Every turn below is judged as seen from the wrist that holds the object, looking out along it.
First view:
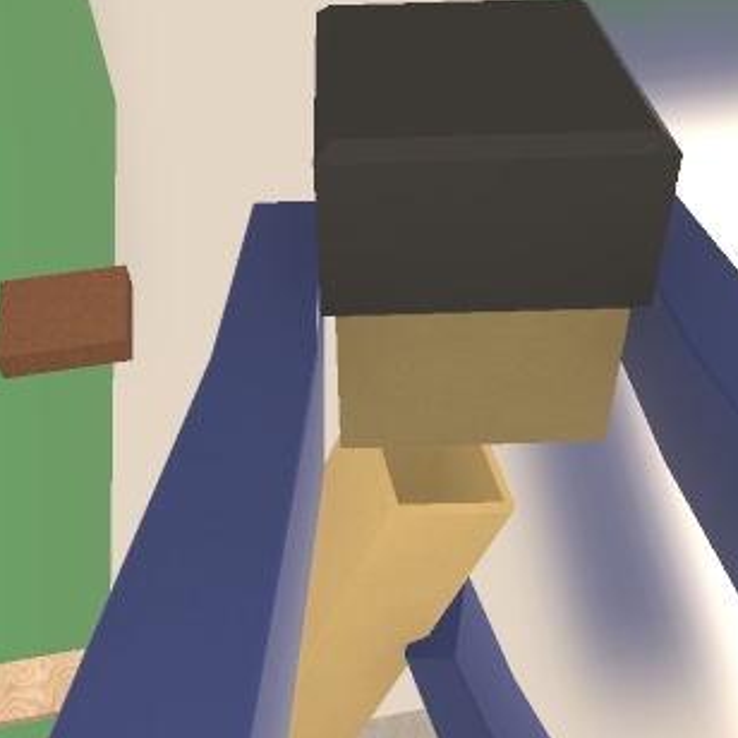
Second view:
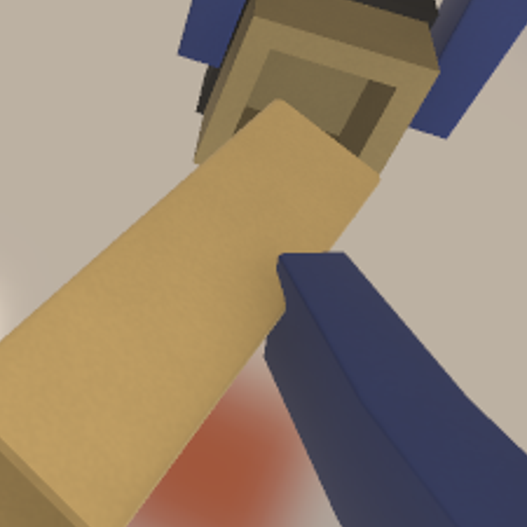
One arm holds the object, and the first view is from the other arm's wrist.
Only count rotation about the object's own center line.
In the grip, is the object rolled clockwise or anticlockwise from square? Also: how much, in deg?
29 degrees clockwise

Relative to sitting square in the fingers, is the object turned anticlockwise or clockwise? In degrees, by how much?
29 degrees clockwise
